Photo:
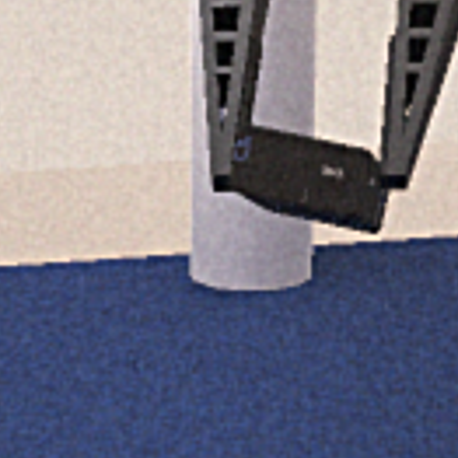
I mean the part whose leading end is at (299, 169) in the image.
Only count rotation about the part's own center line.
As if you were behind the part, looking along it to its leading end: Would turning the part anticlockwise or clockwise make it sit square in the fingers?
clockwise
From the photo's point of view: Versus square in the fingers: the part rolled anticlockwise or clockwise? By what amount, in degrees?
12° clockwise
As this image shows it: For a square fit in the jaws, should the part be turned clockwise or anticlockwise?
anticlockwise
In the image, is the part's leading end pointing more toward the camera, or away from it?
toward
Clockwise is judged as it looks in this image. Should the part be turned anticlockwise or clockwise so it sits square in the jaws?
anticlockwise
